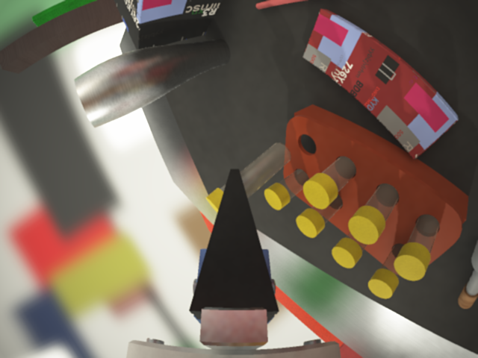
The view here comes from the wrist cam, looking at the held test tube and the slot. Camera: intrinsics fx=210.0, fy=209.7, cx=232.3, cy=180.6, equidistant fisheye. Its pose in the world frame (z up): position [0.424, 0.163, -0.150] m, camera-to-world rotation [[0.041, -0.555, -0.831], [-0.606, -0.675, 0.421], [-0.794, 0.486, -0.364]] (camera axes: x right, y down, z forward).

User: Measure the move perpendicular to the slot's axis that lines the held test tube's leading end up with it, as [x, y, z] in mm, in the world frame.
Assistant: [1.4, -5.5, 0.0]
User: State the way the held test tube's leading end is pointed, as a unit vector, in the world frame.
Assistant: [0.18, 0.07, -0.98]
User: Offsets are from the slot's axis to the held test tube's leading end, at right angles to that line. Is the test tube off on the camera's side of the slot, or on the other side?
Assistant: the other side
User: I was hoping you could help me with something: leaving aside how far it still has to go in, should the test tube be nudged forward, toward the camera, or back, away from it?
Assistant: forward
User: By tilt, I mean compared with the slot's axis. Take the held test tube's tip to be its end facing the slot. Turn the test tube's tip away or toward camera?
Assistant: away
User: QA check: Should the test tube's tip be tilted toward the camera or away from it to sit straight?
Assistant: The tip should be tilted 8° away from the camera.
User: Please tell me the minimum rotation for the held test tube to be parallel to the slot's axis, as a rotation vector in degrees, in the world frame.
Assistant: [-4, 10, 0]
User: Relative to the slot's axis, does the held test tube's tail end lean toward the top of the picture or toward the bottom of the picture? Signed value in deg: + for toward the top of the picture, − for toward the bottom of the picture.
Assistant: -8
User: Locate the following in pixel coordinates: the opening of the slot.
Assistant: [306, 145]
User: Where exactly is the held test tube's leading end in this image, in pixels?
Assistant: [283, 151]
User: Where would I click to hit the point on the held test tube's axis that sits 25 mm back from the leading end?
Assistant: [252, 178]
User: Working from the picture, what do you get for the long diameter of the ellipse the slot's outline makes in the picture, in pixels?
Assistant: 23
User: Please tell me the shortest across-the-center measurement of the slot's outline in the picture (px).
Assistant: 16
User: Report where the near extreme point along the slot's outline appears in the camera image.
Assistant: [313, 140]
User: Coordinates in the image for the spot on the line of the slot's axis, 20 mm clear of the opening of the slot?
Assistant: [284, 159]
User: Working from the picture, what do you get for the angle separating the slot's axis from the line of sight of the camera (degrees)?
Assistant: 46
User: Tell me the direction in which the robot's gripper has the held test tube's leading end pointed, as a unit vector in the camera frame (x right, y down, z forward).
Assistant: [0.75, -0.62, 0.24]
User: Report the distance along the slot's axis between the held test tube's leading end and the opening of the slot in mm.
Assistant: 15 mm
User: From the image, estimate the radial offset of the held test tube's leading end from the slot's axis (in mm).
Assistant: 6
